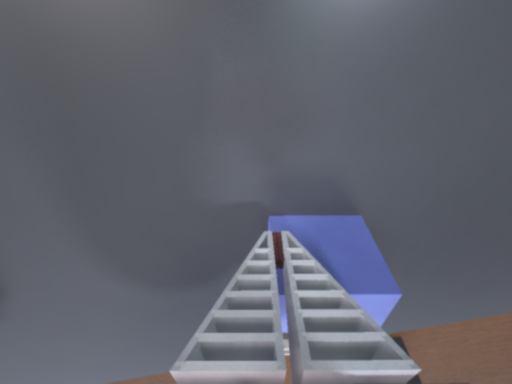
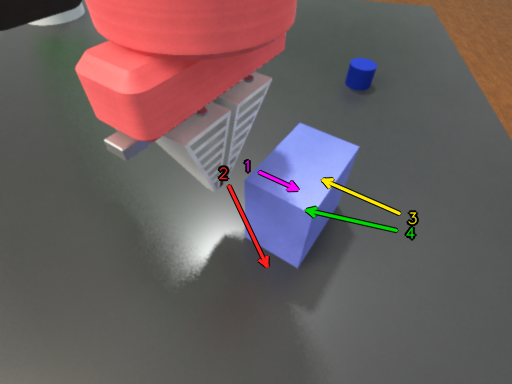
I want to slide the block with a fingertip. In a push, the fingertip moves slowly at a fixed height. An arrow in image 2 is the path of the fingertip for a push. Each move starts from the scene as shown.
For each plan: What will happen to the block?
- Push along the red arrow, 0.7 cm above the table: It slides, and turns counterclockwise by about 30° (seen from above).
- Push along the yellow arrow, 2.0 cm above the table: It slides, and turns counterclockwise by about 25° (seen from above).
